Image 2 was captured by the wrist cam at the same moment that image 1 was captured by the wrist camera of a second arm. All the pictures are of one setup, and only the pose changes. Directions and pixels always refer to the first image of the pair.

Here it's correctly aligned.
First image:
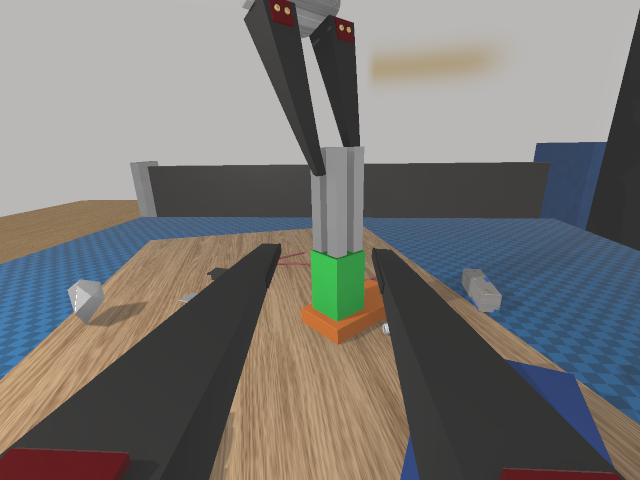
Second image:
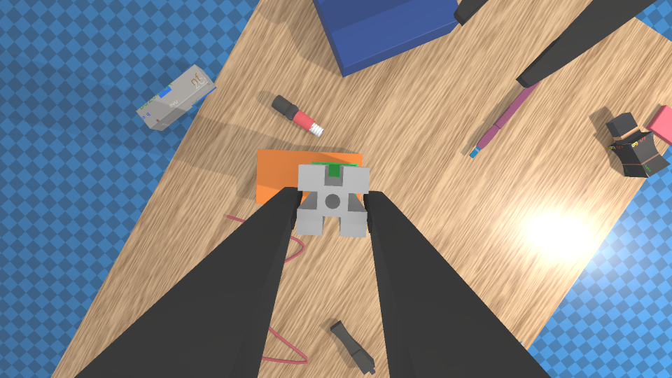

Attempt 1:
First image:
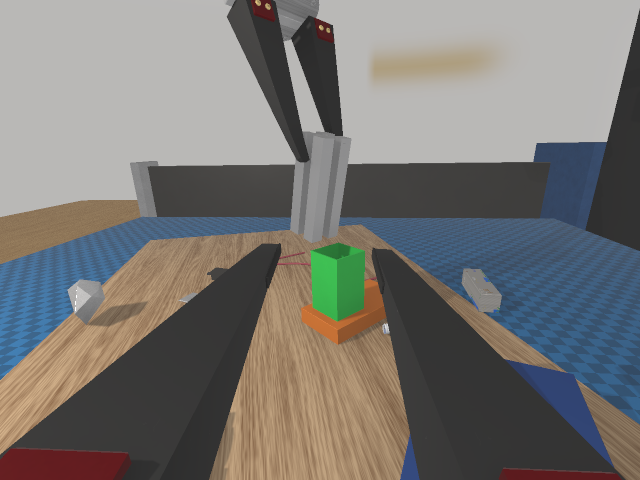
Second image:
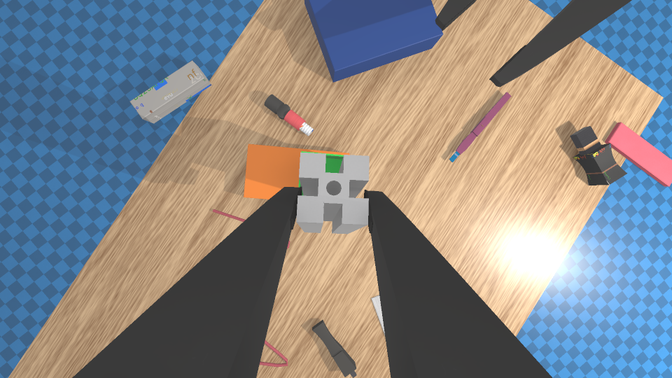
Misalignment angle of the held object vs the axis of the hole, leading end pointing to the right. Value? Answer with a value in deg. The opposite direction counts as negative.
-8
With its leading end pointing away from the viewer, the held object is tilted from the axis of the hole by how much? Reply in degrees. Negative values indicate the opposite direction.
+8
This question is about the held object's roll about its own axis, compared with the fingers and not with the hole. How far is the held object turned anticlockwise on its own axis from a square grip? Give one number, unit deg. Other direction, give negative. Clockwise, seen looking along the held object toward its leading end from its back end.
+1
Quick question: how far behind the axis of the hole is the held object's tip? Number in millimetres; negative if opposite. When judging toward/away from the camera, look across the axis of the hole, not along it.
+15.8
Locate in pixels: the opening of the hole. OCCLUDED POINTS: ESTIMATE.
[337, 250]
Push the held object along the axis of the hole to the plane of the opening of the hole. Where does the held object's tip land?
[314, 245]

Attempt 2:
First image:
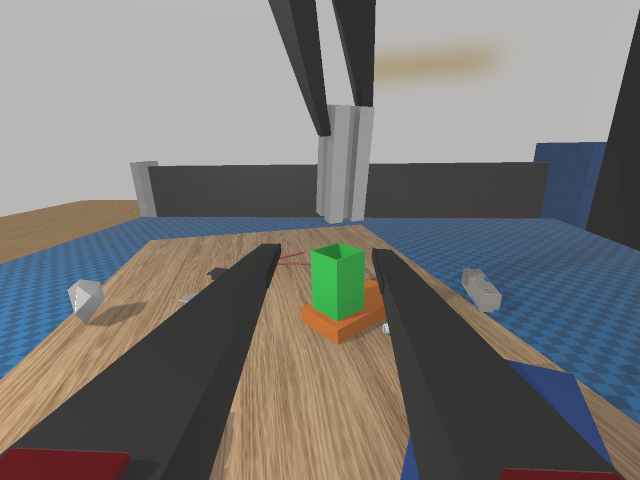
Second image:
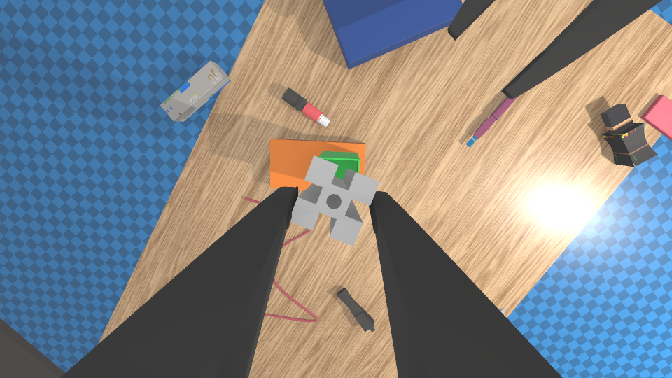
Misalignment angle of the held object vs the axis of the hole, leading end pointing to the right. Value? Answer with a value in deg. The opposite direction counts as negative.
-4
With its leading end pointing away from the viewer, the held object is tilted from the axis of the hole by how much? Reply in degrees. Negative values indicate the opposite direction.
+7
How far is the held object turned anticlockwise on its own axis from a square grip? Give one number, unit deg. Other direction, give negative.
-19
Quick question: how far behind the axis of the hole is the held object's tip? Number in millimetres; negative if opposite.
+1.3
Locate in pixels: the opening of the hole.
[337, 250]
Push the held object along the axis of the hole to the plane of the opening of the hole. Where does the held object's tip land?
[339, 250]
